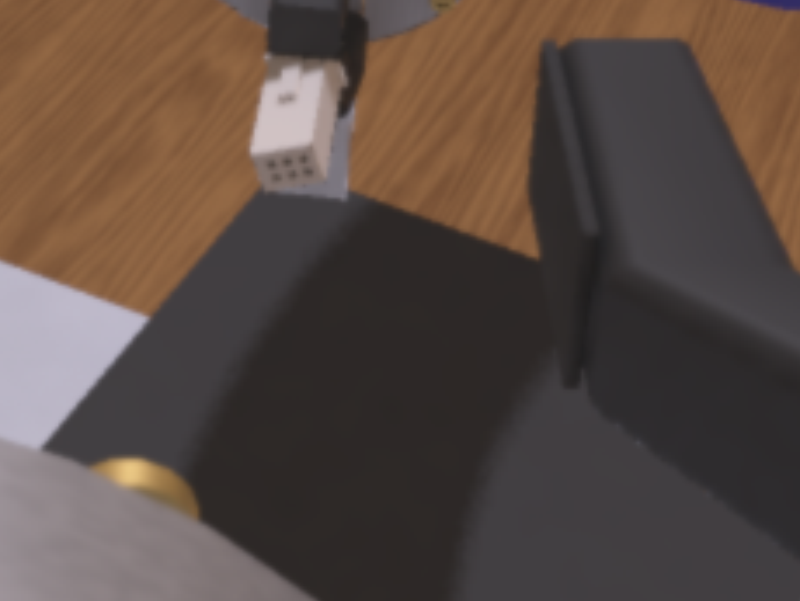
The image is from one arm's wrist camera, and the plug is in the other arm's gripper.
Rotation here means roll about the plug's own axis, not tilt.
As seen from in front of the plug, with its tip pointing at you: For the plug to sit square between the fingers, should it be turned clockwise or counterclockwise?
clockwise

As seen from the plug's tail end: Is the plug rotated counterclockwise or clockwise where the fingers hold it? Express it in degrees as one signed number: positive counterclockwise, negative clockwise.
-20
